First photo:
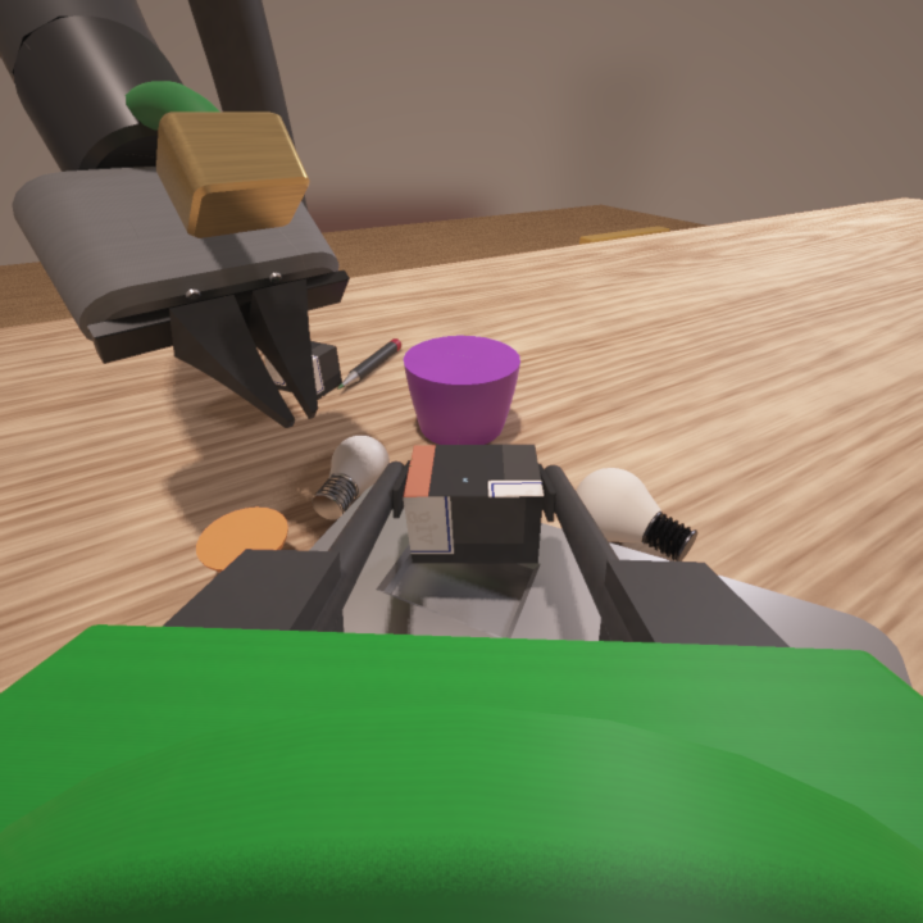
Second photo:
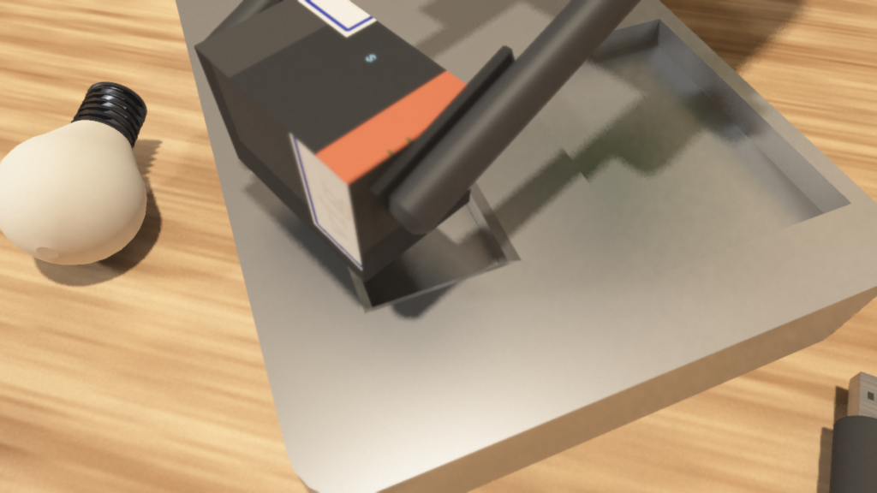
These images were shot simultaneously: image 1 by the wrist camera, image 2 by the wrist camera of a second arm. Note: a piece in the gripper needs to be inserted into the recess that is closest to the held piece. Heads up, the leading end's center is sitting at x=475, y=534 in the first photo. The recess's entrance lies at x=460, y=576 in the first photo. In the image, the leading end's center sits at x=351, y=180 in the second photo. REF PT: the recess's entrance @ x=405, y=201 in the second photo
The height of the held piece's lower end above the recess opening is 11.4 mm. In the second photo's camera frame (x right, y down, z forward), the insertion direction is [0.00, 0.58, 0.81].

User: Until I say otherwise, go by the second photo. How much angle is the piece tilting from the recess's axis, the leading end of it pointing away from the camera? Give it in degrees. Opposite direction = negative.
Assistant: +2
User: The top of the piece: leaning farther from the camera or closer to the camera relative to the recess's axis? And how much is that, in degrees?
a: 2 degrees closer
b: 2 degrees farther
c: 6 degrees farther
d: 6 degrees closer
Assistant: a
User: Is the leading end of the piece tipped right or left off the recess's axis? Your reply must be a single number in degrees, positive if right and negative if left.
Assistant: -1
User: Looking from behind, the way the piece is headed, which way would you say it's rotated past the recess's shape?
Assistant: Counterclockwise.
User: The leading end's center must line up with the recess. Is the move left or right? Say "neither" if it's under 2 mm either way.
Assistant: right
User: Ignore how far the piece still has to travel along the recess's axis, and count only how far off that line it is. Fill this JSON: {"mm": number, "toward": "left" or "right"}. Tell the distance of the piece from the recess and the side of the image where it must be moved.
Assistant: {"mm": 11, "toward": "right"}
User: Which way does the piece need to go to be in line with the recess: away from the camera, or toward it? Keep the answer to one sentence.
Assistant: It needs to go away from the camera.
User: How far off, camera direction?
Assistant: 2 mm too close to the camera.
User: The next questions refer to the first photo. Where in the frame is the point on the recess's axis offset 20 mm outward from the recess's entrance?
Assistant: x=460, y=538
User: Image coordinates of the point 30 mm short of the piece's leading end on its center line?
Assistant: x=473, y=469
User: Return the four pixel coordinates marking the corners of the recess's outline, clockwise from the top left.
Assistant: x=424, y=529, x=534, y=565, x=505, y=634, x=383, y=587
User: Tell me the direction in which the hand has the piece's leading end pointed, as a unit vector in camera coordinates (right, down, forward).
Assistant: [0.04, 0.81, 0.58]
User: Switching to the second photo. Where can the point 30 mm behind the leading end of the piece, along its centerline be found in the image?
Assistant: x=333, y=70
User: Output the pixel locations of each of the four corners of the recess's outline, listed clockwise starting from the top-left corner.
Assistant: x=314, y=153, x=432, y=120, x=509, y=256, x=371, y=302
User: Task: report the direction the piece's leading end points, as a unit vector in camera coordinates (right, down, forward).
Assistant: [-0.02, 0.55, 0.84]
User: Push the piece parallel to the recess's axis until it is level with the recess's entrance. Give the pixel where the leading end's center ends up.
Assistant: x=357, y=213
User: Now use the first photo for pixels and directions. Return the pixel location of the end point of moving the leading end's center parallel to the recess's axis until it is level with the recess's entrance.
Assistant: x=474, y=555
